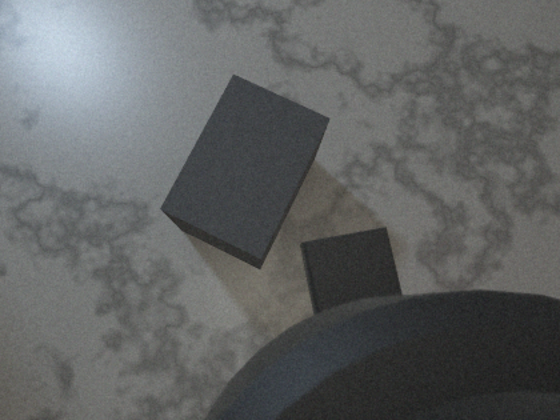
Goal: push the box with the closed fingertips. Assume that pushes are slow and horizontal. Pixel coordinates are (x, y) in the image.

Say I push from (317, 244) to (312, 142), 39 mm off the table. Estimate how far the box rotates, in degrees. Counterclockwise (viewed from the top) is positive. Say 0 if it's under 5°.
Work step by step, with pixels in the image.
In the image, it goes mostly up.
The center of mass is at (248, 180). Projected to the push's height, it's at (247, 176).
The push's line passes right of the center of mass.
Pushing up, right of the center of mass, turns it counterclockwise.
Answer: 15
